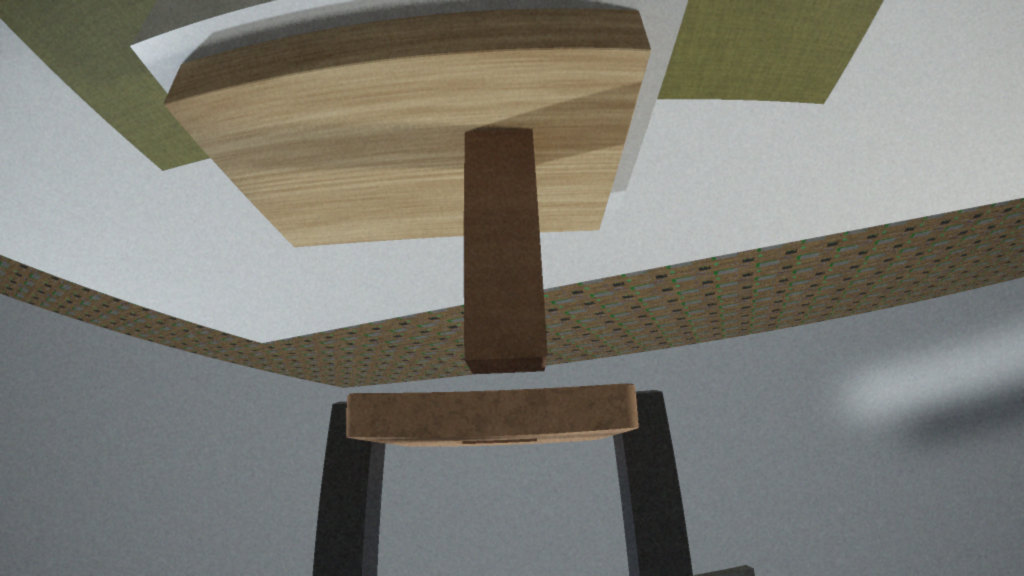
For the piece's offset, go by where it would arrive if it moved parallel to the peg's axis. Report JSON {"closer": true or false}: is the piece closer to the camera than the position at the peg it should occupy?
{"closer": false}
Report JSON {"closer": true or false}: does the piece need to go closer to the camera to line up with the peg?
{"closer": true}
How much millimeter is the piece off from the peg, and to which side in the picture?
2.6 mm to the left
